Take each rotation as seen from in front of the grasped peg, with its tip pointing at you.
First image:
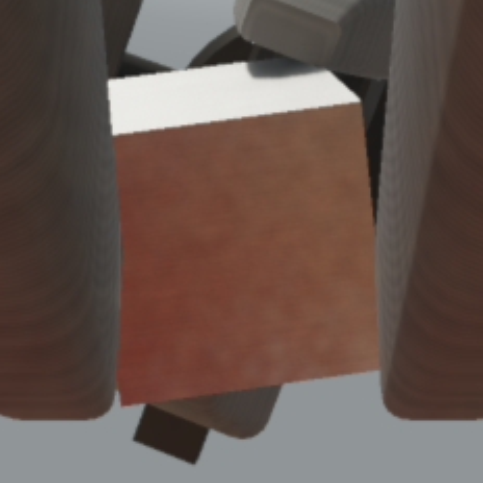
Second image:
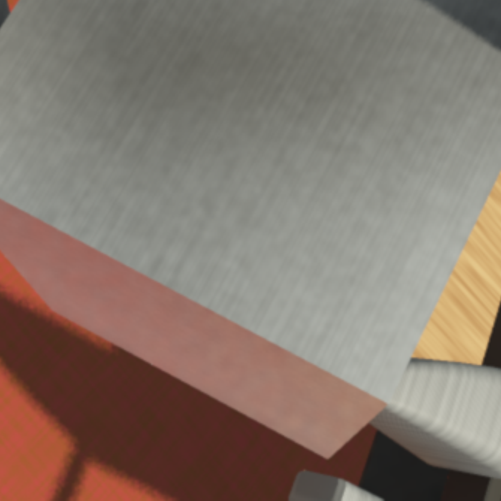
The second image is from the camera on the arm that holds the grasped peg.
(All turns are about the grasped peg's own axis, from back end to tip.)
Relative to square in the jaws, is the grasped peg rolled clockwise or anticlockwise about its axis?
anticlockwise
